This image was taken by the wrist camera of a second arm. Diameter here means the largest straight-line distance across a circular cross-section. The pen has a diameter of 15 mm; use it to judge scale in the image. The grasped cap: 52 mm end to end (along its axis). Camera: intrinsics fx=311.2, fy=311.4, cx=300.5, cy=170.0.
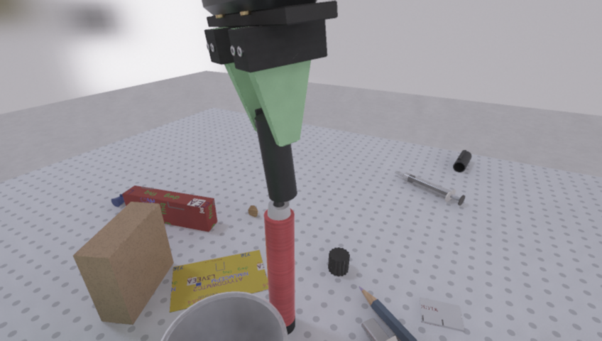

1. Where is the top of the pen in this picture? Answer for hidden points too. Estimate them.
(278, 197)
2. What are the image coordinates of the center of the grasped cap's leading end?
(283, 194)
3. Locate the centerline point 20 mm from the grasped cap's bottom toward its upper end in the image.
(278, 166)
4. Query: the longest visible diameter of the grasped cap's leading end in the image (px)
29
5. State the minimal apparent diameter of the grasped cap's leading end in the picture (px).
15
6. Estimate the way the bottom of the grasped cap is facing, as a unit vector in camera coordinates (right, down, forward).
[0.11, 0.88, 0.46]
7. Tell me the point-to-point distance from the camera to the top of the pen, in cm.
19.7 cm
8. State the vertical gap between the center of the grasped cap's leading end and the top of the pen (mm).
1.3
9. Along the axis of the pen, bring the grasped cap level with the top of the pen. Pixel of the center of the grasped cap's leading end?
(283, 196)
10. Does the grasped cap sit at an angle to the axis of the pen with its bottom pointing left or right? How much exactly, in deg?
6.3 degrees right
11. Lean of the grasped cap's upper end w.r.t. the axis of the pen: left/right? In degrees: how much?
6.3 degrees left
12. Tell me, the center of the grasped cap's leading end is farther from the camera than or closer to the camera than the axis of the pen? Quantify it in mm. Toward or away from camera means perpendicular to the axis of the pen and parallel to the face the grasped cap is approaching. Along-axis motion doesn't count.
1.3 mm farther
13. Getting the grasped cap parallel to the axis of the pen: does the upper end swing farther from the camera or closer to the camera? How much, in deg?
0.0 degrees
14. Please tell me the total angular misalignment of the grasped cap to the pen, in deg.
6.3
